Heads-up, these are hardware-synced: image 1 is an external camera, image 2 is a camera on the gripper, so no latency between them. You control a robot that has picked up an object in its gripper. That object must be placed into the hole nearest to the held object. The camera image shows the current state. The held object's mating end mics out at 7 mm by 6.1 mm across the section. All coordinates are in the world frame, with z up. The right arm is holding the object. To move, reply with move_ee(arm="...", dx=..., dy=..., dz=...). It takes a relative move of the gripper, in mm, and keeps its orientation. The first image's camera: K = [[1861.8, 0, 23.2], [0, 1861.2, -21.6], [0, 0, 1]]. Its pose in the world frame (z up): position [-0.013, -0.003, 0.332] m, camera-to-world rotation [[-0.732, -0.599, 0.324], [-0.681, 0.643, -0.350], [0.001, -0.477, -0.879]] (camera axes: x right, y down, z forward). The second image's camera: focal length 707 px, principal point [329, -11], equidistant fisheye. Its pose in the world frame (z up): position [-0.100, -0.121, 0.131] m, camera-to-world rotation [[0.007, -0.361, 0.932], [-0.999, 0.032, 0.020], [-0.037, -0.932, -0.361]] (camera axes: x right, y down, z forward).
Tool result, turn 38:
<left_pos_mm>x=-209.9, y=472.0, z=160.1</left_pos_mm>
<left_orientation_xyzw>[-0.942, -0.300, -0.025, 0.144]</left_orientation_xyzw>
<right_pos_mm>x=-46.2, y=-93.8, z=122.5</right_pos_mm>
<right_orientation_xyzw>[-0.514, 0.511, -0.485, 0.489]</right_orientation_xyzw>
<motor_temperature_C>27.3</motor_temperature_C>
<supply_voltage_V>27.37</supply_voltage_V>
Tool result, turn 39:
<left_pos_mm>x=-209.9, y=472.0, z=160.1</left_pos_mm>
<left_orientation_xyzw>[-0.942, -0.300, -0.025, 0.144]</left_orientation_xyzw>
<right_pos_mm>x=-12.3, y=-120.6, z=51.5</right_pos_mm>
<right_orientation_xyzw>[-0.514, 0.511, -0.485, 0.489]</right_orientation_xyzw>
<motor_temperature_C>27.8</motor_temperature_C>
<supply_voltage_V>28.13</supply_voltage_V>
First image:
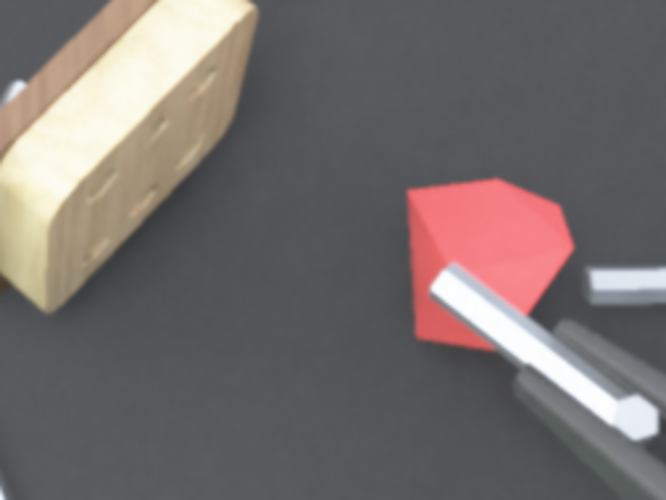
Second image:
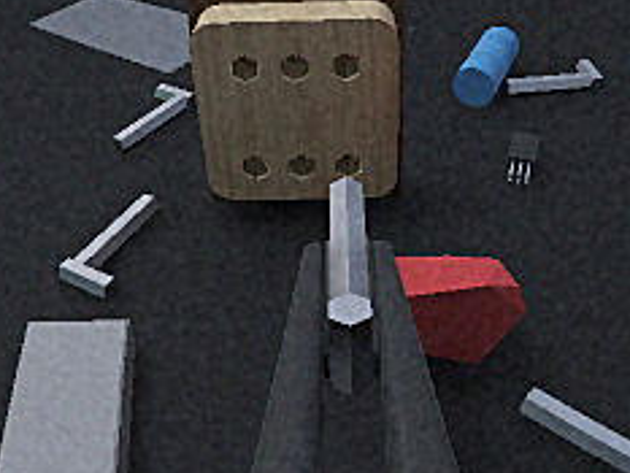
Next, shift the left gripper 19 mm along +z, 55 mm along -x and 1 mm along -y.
move_ee(arm="left", dx=-55.0, dy=-1.0, dz=19.0)
